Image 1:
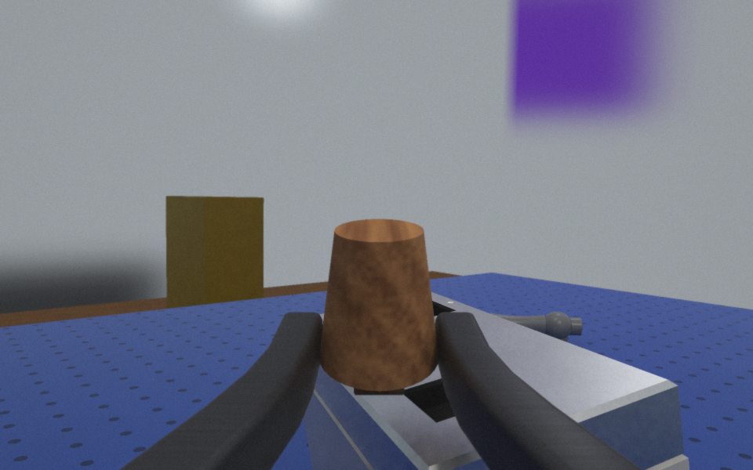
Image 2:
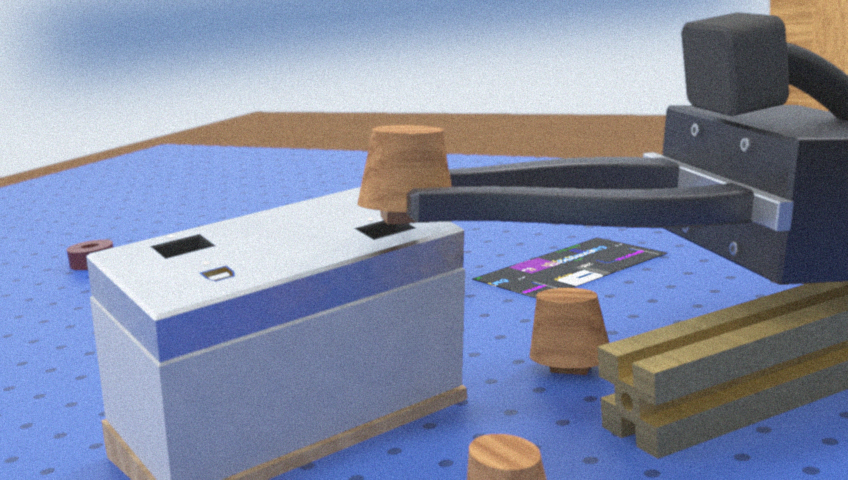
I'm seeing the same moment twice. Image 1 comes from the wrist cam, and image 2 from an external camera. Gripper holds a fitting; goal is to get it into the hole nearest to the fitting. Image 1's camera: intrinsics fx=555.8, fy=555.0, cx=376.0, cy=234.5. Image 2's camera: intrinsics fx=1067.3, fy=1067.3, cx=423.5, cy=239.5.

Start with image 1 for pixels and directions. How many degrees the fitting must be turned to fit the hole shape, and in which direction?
21° counterclockwise
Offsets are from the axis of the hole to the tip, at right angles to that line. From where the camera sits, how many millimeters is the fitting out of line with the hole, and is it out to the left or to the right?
12.8 mm, to the left
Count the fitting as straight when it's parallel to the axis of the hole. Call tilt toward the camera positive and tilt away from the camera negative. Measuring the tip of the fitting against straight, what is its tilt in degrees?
-4°
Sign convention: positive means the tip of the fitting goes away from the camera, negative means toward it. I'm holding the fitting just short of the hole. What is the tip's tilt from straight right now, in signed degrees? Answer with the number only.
4
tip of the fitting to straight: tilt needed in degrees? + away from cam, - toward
-4°
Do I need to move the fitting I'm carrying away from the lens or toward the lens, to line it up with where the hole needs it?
I need to move it away from the lens.
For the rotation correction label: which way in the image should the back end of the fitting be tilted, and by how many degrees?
Left, 9°
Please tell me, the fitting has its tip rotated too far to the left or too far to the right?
Too far to the left.
